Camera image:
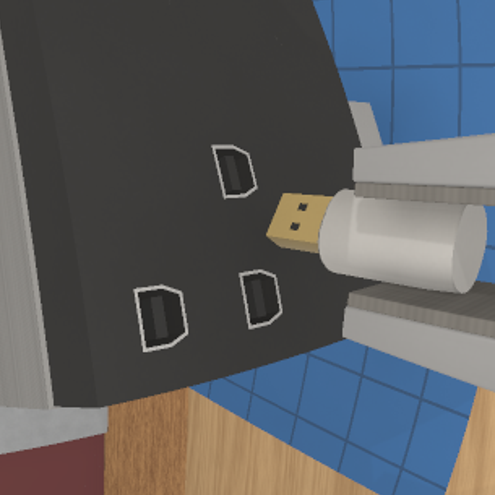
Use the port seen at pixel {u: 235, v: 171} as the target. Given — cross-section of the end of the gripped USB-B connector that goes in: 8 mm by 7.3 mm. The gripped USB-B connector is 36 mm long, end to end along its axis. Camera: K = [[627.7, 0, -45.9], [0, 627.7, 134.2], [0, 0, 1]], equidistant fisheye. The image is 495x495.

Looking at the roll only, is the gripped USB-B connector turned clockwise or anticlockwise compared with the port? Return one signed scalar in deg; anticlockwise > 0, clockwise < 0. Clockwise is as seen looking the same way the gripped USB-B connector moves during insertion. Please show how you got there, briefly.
Across its tip, its midline runs from (276, 244) to (293, 203)
Matched to the port, that would run from (284, 247) to (286, 200)
So it's rolled about 31° clockwise
Answer: -31
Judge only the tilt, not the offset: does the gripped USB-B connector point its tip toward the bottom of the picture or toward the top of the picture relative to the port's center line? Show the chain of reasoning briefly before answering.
Tip at (285, 223)
30 mm back along its center line: (436, 242)
If it were straight, that would be at (428, 164)
The difference has a component of 72.6 px toward the bottom of the picture
At about 7.1 px/mm, that's 72.6 / 7.1 = 10.2 mm
Its back end leans asin(10.2 / 30) = 20° that way, so its tip points toward the top of the picture
Answer: Up
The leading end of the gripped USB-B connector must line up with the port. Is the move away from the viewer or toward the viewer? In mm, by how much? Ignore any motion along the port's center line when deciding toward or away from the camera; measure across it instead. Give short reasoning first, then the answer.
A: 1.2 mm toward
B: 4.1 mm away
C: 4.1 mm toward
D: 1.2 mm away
Tip at (285, 223), port at (235, 171)
Gap along the axis ≈ 5.2 mm
Pushed straight in, it lands at (264, 231)
Its miss has a component of 4.7 px away from the viewer
Scale that way ≈ 3.78 px/mm
Offset = 4.7 / 3.78 = 1.2 mm
Answer: A
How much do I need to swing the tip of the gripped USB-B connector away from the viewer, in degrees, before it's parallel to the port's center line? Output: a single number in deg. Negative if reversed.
-5
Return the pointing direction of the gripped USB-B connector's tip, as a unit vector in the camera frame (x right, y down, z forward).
[-0.32, 0.02, 0.95]
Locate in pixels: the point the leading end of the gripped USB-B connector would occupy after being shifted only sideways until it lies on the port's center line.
(255, 161)
